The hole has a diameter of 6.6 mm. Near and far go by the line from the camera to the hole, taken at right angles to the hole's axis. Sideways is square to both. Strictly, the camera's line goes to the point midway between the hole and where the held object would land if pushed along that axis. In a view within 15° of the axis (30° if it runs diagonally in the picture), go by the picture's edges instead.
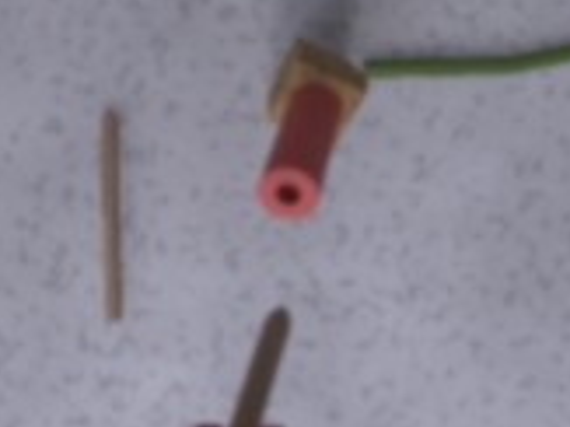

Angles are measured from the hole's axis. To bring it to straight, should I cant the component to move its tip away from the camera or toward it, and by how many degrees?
Tip away from the camera, 3°
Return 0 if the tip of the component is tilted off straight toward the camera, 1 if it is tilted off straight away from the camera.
0
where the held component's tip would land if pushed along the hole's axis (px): (311, 201)
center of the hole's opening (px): (288, 194)
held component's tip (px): (282, 310)
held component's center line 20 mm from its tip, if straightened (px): (265, 377)
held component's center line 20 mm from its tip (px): (259, 379)
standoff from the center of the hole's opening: 0.0396 m
